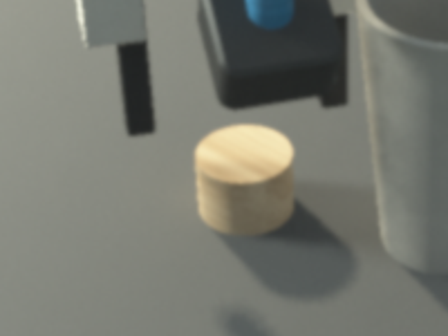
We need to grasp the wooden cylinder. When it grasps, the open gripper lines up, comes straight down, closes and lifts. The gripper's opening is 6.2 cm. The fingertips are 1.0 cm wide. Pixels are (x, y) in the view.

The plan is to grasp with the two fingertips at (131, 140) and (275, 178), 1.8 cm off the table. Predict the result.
A finger hits the wooden cylinder on the way in.
